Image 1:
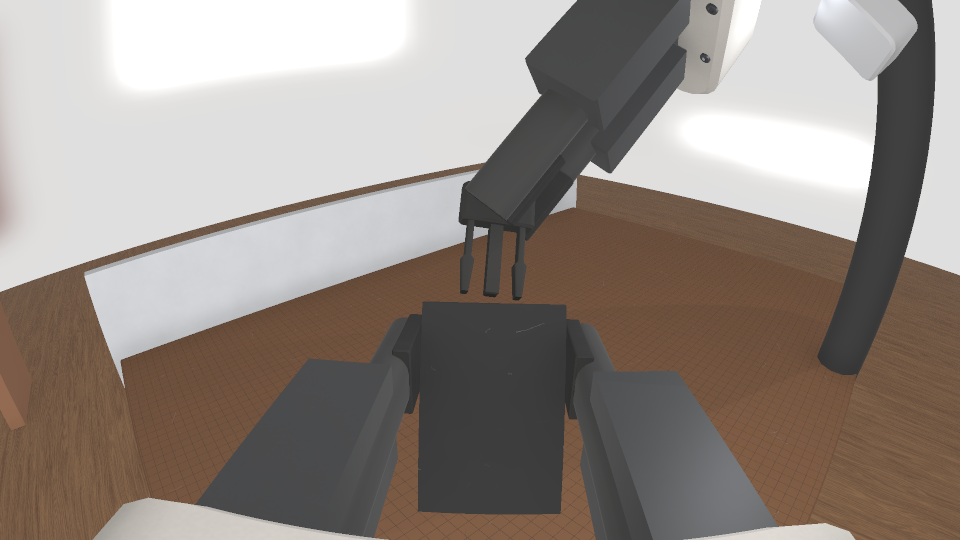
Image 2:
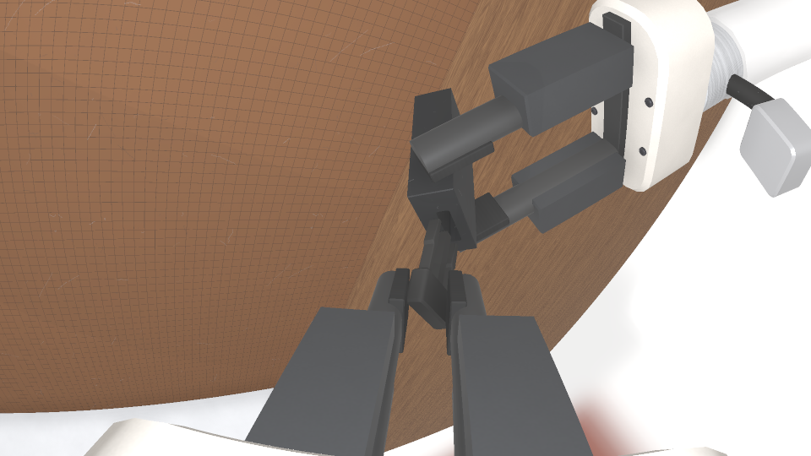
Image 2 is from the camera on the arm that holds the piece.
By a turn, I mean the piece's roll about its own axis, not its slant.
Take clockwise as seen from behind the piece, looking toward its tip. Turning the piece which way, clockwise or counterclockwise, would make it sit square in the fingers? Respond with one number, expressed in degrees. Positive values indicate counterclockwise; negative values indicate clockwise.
-27.6
